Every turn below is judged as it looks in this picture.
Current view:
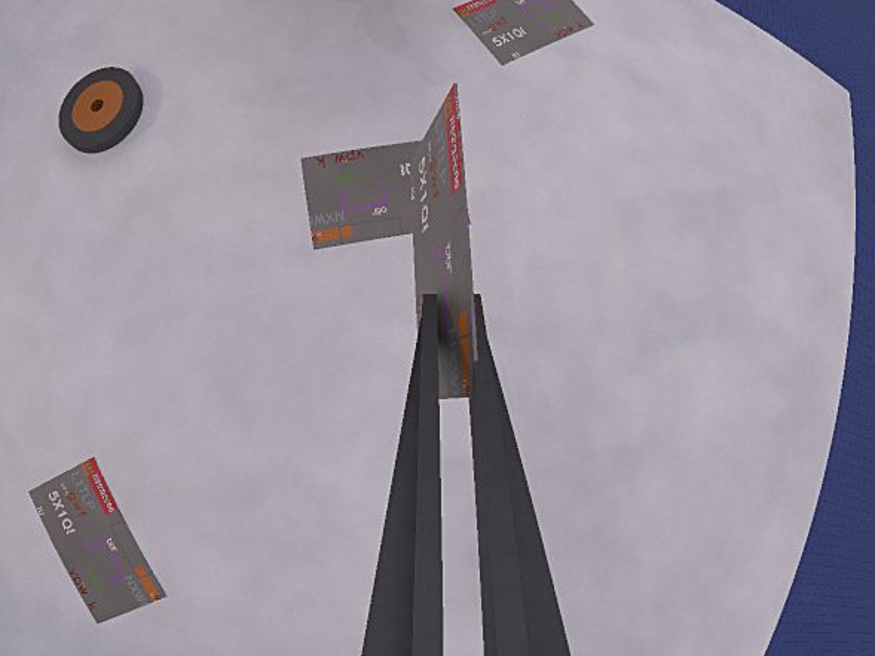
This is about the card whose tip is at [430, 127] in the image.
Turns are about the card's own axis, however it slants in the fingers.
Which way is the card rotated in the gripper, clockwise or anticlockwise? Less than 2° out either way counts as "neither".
Clockwise
